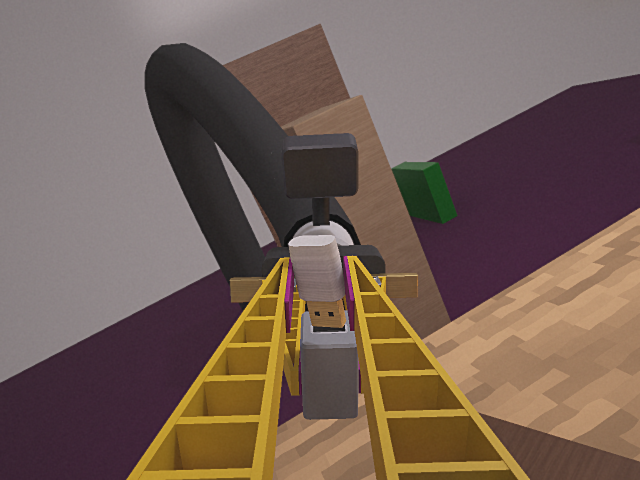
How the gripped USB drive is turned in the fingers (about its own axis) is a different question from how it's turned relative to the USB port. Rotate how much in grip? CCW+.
+22°
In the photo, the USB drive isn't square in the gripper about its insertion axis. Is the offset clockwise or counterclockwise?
Clockwise
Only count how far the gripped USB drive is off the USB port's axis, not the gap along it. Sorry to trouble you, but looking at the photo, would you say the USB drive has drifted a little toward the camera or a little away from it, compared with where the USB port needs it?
toward
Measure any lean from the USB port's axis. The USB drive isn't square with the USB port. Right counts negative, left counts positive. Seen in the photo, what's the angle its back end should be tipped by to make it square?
-9°
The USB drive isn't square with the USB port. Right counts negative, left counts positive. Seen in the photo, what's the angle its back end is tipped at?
9°
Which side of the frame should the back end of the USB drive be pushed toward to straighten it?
Right
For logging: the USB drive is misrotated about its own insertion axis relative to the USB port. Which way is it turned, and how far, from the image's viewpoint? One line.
clockwise 22 degrees
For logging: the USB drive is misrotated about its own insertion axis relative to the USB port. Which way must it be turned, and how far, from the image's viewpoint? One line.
counterclockwise 22 degrees
